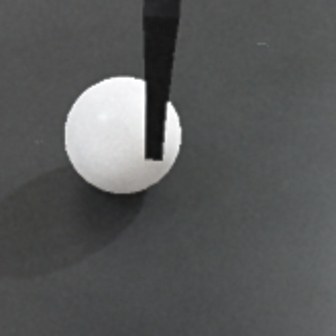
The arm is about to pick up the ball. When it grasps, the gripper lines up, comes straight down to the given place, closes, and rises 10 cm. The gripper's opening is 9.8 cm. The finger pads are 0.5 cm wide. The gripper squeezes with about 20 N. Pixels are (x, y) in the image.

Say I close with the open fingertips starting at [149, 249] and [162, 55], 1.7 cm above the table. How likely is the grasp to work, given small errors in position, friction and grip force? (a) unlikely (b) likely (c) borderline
c
